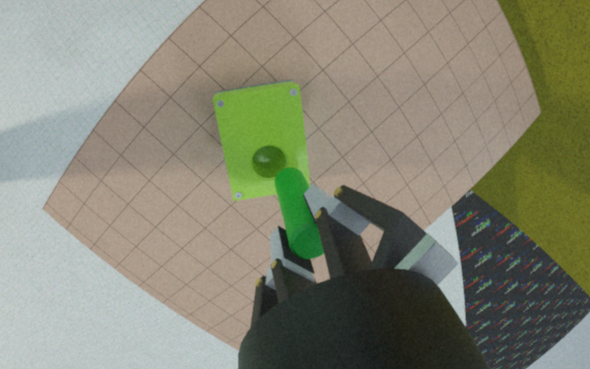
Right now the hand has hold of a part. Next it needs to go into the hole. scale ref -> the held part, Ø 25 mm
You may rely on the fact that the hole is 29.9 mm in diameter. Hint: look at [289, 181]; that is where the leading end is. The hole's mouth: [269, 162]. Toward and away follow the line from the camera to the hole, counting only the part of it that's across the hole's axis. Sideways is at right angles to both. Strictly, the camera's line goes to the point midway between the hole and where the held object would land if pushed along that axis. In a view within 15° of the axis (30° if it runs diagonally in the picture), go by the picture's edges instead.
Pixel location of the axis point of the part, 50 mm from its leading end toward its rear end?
[300, 210]
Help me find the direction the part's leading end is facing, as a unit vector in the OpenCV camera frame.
[0.01, -0.44, 0.90]
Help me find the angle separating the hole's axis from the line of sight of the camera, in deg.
20°
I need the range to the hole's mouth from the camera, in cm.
25.9 cm
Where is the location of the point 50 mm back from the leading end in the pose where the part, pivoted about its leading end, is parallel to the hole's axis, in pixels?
[300, 210]
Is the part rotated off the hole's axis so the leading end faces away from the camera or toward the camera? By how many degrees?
0°
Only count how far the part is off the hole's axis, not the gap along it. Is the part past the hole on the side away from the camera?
Yes
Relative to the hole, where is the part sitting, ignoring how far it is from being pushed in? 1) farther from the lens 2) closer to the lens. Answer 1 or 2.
1
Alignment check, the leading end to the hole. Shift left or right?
Left
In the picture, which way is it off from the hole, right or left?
right
